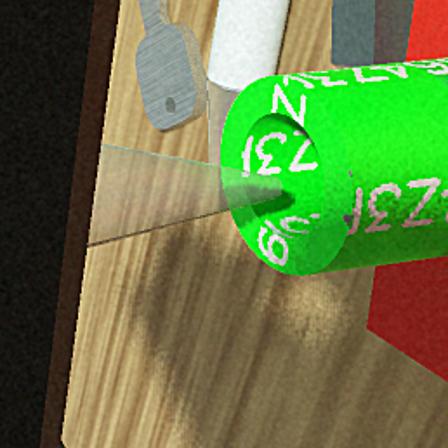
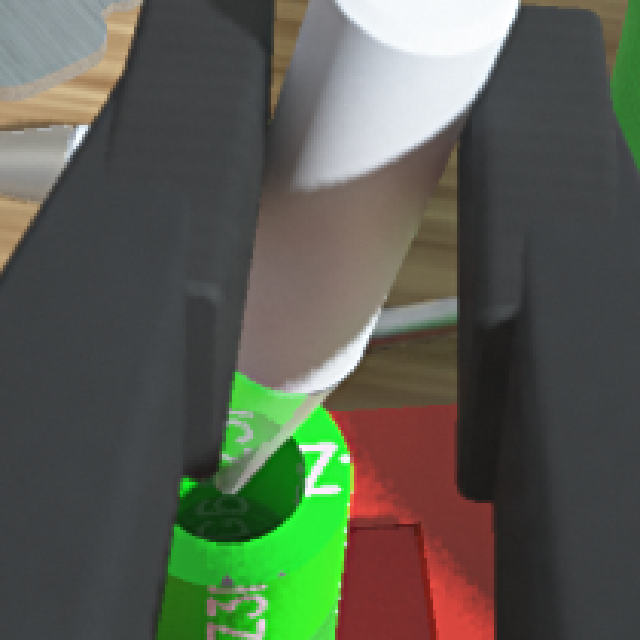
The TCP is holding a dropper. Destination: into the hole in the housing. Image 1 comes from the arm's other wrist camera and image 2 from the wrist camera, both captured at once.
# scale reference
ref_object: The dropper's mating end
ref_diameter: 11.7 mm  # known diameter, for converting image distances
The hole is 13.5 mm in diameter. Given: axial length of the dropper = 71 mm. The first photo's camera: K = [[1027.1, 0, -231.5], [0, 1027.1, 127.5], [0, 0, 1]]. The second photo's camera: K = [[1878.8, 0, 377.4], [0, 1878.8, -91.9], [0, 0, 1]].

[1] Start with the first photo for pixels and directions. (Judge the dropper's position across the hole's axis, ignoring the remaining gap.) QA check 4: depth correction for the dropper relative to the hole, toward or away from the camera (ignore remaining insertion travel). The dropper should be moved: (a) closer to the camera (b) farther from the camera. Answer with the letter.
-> b
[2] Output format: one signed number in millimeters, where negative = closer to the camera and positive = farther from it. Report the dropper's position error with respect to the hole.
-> -2
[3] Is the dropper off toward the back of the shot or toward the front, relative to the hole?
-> Toward the front
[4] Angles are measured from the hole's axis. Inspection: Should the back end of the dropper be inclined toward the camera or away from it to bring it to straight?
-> The back end should be inclined 10.3° away from the camera.
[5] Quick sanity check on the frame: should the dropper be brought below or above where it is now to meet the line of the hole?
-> Above
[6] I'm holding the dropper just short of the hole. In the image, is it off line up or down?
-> down
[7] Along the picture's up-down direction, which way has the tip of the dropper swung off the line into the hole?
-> Downward
